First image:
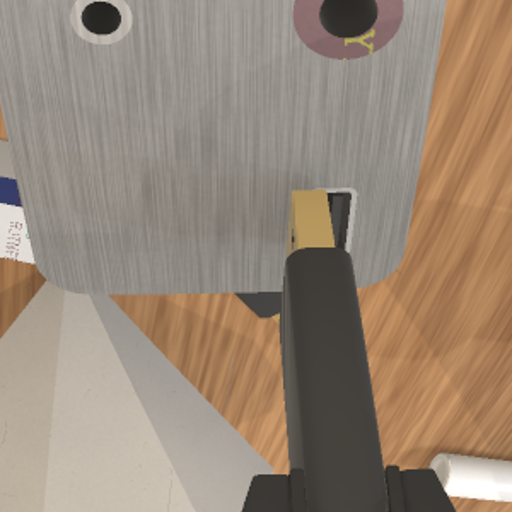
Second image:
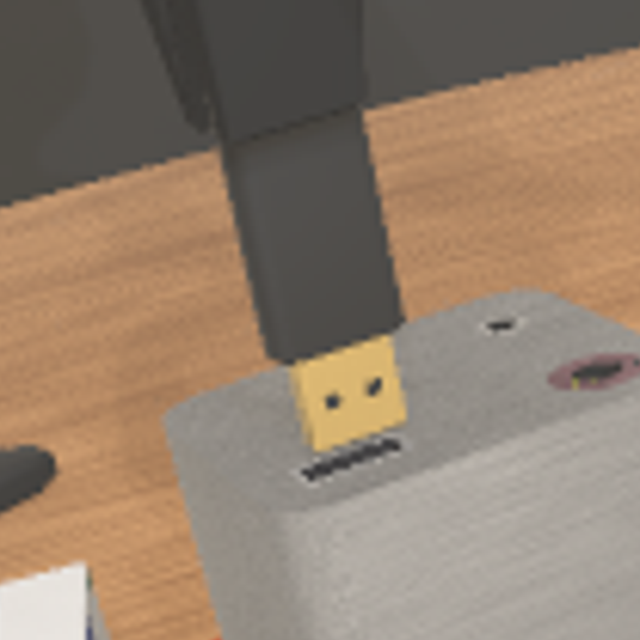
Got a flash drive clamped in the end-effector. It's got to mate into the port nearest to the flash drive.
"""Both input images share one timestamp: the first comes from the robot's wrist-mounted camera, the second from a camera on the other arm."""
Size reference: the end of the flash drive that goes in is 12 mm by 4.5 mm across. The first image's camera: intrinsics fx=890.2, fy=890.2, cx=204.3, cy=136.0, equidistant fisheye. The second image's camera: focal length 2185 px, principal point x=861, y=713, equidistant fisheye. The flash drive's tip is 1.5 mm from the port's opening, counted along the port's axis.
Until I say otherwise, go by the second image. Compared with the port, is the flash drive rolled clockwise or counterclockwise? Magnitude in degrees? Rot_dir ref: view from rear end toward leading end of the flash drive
1° clockwise
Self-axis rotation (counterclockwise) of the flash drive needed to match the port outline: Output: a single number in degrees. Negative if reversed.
1
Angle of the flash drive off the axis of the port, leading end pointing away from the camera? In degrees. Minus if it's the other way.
0
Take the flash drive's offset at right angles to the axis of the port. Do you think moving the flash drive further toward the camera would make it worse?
No
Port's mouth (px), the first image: x=329, y=226
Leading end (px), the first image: x=305, y=222
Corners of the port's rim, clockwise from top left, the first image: x=313, y=192, x=352, y=191, x=344, y=257, x=308, y=258
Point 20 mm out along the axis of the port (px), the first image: x=346, y=344
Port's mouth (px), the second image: x=352, y=458
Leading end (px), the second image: x=356, y=433
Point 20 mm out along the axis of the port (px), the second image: x=316, y=302
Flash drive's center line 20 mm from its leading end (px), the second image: x=322, y=277
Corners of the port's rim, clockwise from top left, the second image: x=296, y=470, x=391, y=436, x=407, y=447, x=311, y=482
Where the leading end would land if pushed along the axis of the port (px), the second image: x=359, y=444
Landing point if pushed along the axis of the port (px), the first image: x=304, y=213
